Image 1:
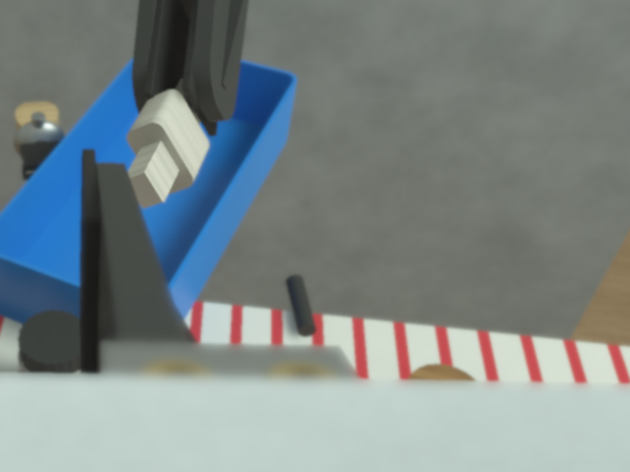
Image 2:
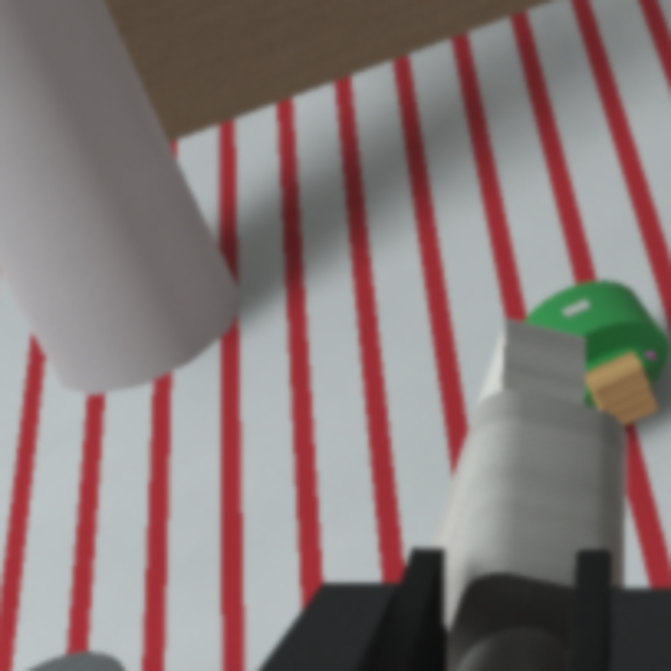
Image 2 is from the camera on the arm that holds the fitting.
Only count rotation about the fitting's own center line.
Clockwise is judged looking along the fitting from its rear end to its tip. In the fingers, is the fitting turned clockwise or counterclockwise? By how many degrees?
clockwise, 16 degrees
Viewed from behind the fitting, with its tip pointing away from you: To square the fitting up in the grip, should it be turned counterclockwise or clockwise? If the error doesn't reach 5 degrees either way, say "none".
counterclockwise
